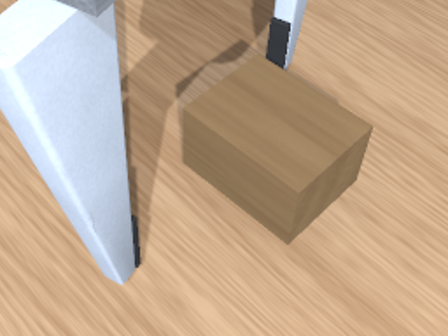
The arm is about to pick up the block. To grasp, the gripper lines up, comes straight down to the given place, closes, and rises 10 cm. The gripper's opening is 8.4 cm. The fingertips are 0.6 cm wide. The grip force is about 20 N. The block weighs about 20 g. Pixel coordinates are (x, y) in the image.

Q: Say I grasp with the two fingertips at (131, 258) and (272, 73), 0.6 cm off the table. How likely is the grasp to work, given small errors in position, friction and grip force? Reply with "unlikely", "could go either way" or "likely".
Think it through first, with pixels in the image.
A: Way in: clear.
The fingers overlap it by 1.9 cm from their tips.
Width at the pads: 3.2 cm
Once gripped, the pads press on it head-on.
Weight: about 20 g
Center of mass: (272, 145), 1.7 cm horizontally from the middle of where it's gripped
The pads can hold that.
Answer: likely
